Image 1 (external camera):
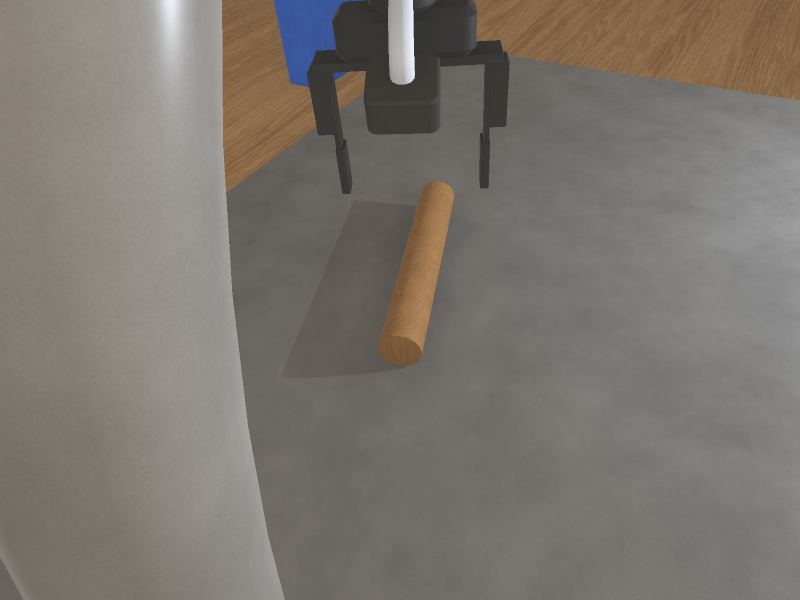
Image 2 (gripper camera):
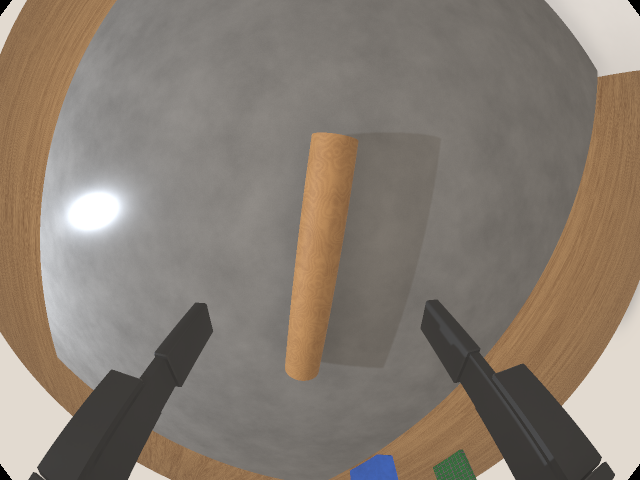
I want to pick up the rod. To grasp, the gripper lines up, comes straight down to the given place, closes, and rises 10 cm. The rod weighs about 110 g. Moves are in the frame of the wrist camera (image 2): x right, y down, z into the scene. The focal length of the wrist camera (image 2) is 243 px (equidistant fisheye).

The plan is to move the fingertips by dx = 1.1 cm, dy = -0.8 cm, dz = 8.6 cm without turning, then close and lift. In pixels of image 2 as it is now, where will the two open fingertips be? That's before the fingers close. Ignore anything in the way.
(269, 275) and (392, 273)

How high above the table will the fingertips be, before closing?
2.1 cm

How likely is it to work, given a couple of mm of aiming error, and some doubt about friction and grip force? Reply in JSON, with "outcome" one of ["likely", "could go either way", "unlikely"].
{"outcome": "could go either way"}

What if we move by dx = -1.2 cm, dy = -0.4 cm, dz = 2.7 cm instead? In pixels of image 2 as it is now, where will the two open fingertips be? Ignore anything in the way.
(210, 295) and (383, 295)

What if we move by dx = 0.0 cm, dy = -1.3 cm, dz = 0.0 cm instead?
(208, 289) and (424, 287)
